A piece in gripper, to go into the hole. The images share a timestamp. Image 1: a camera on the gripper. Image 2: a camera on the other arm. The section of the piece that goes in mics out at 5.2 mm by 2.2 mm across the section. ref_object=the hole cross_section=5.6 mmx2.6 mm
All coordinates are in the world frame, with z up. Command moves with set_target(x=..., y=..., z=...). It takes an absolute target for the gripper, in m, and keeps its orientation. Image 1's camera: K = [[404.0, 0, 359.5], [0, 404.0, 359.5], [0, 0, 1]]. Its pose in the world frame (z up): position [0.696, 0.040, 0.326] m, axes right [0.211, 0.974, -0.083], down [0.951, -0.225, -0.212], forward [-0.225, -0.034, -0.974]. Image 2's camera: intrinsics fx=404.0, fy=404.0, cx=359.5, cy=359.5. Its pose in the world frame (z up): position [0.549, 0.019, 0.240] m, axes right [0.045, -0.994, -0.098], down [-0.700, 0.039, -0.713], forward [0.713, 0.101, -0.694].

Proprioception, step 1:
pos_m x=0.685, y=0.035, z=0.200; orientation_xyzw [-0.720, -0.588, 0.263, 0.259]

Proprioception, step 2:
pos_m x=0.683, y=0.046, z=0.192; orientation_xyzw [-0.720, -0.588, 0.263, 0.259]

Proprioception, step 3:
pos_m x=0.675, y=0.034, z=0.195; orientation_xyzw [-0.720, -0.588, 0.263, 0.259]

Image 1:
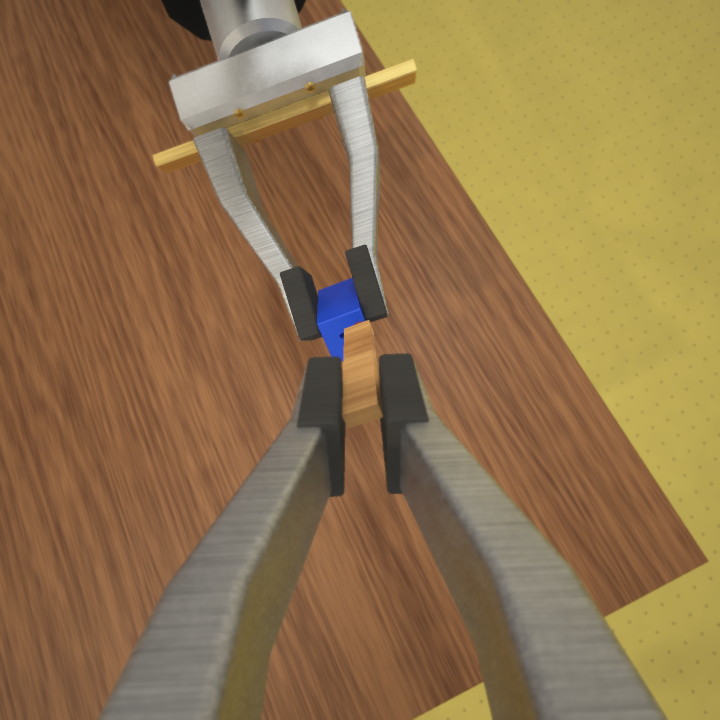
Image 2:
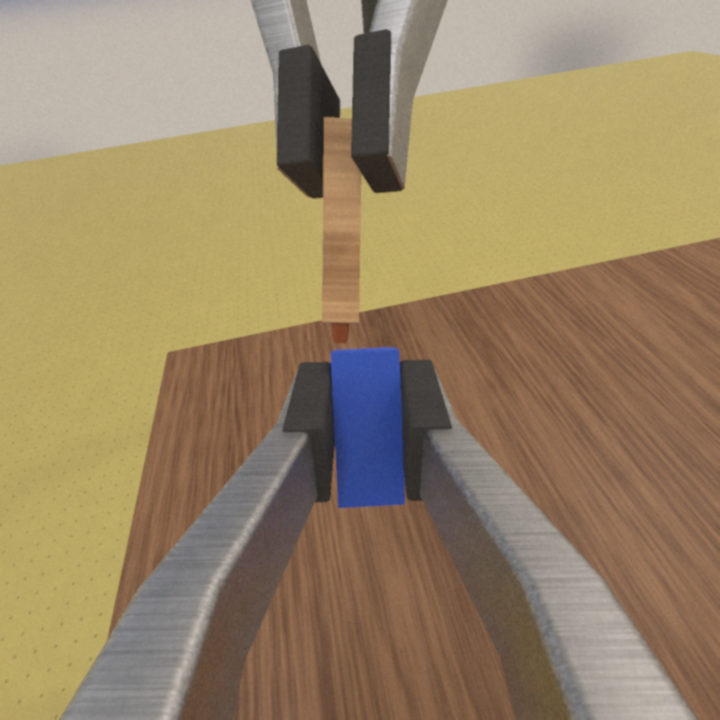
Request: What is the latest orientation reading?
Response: [-0.720, -0.588, 0.263, 0.259]
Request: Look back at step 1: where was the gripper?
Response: x=0.685, y=0.035, z=0.200
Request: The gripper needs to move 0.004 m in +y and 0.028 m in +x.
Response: set_target(x=0.703, y=0.038, z=0.195)
